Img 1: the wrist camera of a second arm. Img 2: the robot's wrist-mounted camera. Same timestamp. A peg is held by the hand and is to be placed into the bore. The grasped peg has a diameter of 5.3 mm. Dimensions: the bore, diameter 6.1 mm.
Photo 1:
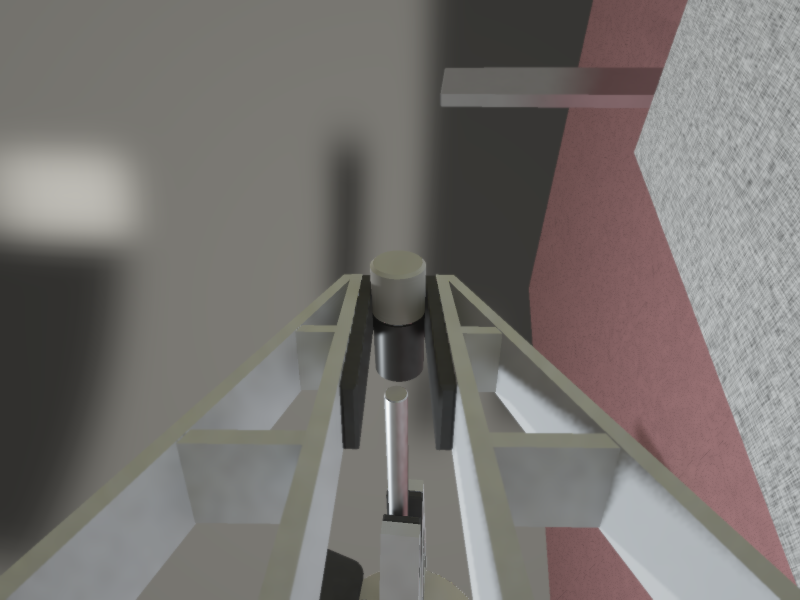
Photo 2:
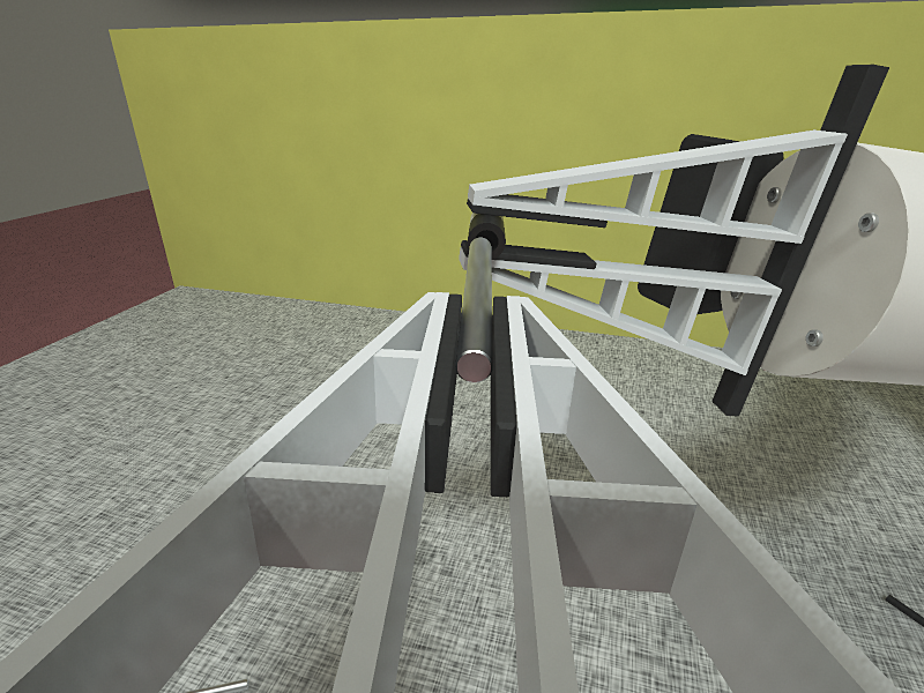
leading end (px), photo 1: (396, 393)
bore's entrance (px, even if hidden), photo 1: (399, 365)
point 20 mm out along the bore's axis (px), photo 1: (400, 430)
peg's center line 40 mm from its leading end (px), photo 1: (398, 500)
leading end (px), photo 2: (480, 247)
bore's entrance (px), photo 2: (486, 241)
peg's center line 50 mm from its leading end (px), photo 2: (475, 334)
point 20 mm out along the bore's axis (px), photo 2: (486, 265)
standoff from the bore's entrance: 9.6 mm
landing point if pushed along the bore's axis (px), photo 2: (481, 237)
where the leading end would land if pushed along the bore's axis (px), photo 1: (395, 359)

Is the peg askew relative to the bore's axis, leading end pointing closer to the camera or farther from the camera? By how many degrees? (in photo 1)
0°

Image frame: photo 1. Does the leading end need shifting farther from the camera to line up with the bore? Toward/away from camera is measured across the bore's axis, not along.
no

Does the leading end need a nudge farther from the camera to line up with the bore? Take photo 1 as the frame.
no
